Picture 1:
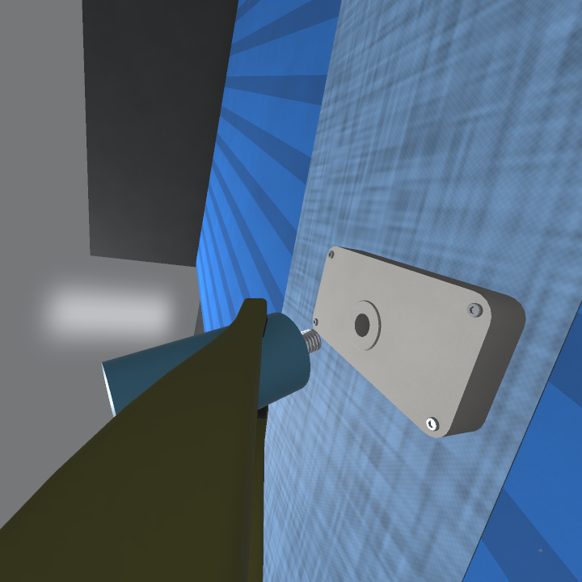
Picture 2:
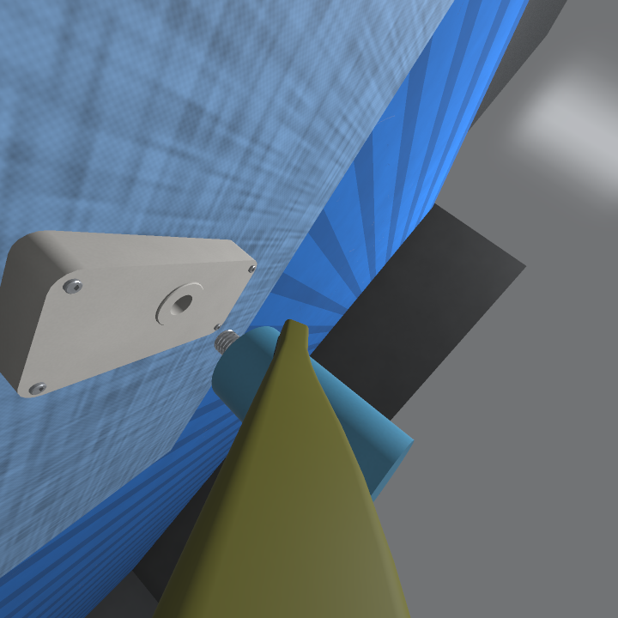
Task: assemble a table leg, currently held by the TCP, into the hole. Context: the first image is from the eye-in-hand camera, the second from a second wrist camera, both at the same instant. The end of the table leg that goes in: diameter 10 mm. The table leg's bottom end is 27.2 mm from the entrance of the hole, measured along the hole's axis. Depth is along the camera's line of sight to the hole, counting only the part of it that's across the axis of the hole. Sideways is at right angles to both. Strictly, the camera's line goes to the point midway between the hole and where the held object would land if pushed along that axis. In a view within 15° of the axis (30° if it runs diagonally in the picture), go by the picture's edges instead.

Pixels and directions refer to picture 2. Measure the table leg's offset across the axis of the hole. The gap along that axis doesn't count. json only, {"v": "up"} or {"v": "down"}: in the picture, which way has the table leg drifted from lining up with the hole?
{"v": "up"}
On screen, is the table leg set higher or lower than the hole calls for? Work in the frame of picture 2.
higher
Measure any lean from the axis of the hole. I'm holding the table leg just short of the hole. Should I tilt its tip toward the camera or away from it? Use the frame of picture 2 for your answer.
Toward the camera.
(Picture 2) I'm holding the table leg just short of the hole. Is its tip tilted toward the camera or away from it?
Away from the camera.
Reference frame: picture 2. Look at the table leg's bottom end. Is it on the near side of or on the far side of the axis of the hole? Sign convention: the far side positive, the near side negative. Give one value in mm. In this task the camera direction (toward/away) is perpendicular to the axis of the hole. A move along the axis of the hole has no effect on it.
-7.2
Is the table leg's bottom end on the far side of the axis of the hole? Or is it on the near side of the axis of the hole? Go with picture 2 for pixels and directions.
near side
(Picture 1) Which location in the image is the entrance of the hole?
[361, 325]
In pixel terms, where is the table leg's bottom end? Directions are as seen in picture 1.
[313, 339]
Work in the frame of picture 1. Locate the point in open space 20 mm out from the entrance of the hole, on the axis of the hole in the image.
[325, 323]
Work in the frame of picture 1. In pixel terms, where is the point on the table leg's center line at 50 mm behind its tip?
[200, 382]
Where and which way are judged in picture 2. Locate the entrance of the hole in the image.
[181, 305]
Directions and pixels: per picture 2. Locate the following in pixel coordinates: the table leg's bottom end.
[224, 339]
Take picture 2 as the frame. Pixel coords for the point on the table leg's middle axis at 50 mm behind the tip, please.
[316, 425]
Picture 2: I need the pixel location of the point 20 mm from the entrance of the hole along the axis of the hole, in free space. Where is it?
[213, 335]
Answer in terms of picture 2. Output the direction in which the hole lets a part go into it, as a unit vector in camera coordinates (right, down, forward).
[-0.75, -0.63, 0.20]
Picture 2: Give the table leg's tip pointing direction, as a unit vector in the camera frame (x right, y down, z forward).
[-0.72, -0.49, 0.50]
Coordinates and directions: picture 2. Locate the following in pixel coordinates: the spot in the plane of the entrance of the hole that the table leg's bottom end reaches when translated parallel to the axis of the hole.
[178, 296]
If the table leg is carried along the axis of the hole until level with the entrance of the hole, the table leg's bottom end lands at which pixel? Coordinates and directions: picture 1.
[365, 340]
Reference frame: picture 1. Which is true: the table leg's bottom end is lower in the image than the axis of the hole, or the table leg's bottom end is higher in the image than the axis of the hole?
lower
